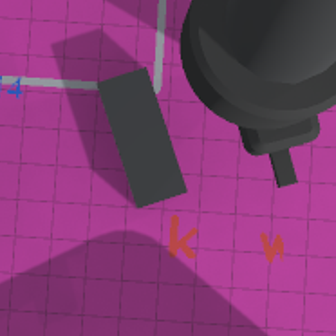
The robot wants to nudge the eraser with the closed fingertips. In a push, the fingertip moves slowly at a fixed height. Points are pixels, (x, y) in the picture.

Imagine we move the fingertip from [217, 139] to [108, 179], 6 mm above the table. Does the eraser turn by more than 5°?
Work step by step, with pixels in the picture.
In the picture, it goes mostly left.
The center of mass is at [141, 137].
The push's line passes below the center of mass.
Pushing left, below the center of mass, turns it clockwise.
Answer: Yes.
